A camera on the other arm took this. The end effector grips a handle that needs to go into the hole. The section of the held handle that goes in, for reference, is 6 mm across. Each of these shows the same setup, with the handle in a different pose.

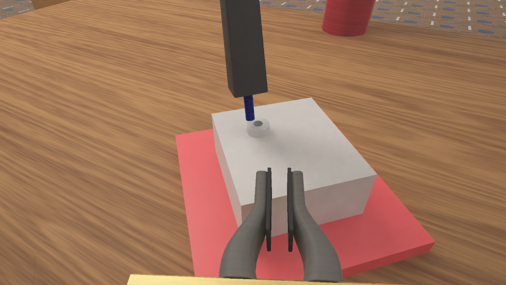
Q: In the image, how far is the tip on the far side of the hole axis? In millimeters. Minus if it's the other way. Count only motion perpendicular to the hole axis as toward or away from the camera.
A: -1.2
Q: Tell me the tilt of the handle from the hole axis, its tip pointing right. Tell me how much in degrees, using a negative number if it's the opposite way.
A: +4
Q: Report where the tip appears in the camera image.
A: x=250, y=119
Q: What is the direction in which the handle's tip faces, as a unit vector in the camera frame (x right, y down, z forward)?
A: [0.09, 0.86, 0.51]

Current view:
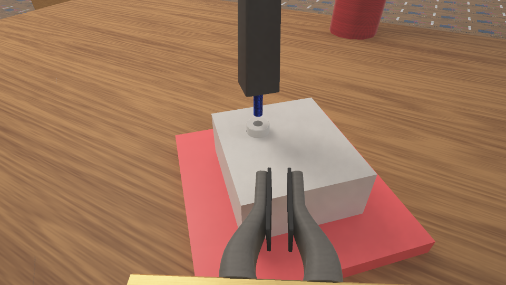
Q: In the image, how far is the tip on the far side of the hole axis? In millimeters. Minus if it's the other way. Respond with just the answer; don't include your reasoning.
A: 0.0
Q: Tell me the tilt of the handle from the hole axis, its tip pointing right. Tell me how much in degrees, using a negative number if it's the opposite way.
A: 0
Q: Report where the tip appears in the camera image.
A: x=258, y=114
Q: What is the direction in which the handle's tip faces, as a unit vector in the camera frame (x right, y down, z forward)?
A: [0.01, 0.77, 0.64]

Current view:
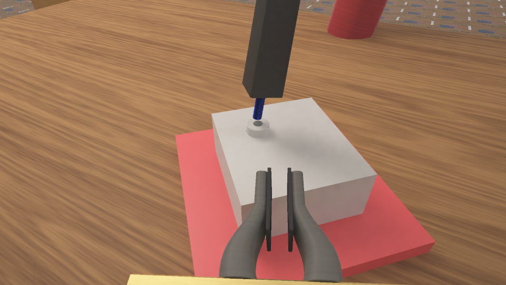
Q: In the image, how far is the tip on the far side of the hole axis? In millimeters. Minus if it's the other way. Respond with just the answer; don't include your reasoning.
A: +1.2
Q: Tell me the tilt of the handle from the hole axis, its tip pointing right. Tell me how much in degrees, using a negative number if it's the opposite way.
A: -8
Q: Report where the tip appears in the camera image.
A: x=257, y=117
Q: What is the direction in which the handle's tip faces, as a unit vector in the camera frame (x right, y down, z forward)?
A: [-0.14, 0.79, 0.60]

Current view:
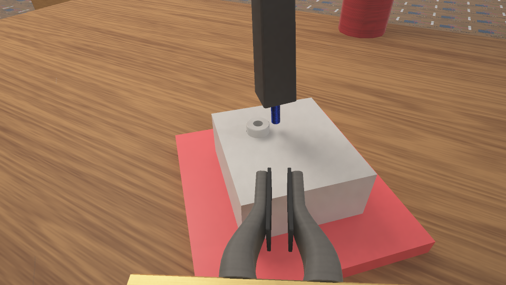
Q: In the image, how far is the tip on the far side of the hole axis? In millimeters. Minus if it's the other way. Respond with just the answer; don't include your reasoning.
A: +2.0
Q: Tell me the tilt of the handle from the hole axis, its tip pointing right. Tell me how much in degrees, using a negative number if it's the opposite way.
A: +4
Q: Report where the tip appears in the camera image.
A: x=275, y=121
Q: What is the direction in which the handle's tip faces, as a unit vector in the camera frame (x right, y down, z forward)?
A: [0.08, 0.73, 0.68]

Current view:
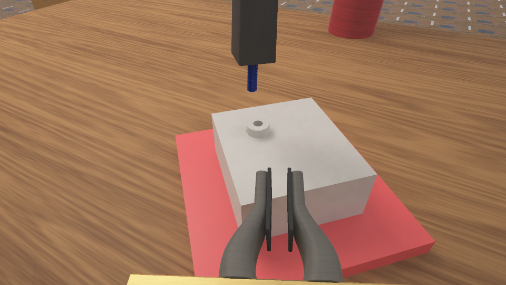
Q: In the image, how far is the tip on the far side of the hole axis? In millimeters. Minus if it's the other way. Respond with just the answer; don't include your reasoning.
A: -1.2
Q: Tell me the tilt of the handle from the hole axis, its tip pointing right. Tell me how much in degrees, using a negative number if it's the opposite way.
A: -2
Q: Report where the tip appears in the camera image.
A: x=251, y=89
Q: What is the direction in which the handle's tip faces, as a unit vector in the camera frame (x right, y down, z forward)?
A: [-0.02, 0.78, 0.62]

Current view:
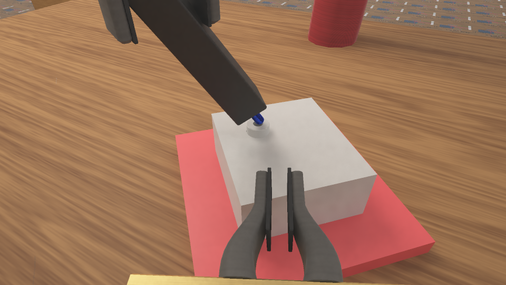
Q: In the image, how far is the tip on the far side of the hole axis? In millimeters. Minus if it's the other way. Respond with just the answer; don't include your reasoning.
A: +0.4
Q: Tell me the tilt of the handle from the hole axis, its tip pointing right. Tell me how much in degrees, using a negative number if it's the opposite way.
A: +24
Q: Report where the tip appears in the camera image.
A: x=260, y=120
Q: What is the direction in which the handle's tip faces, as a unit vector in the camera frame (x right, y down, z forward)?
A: [0.42, 0.40, 0.81]

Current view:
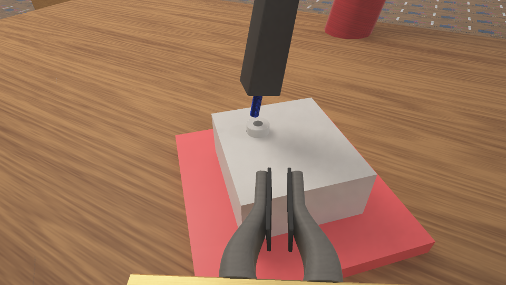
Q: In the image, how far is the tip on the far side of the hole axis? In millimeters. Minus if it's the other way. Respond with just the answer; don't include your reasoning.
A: +1.5
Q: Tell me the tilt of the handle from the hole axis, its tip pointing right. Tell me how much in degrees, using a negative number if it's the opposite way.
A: -9
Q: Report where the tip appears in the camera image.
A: x=254, y=115
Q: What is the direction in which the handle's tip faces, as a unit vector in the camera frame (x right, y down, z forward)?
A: [-0.15, 0.77, 0.62]
